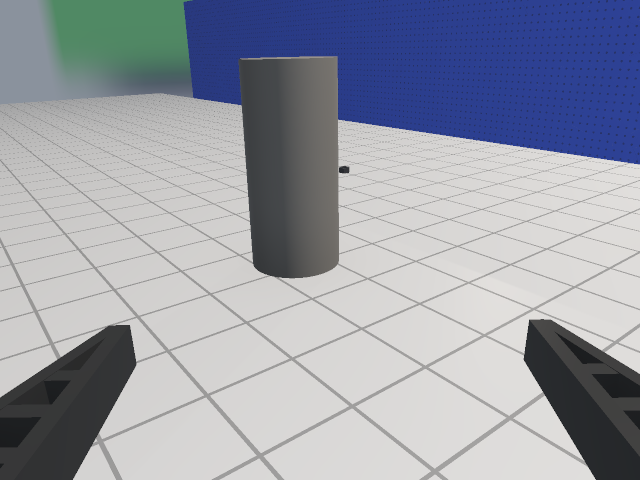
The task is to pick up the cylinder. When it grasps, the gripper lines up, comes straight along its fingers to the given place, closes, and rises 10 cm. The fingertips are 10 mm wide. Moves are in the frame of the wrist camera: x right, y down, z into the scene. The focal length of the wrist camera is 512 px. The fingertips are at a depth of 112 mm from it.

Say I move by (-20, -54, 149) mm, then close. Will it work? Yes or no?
No

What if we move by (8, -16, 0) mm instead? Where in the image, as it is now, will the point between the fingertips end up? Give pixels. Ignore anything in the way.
(363, 267)

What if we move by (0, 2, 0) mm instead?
(328, 350)

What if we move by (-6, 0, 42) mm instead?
(304, 314)

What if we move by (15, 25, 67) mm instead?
(367, 375)
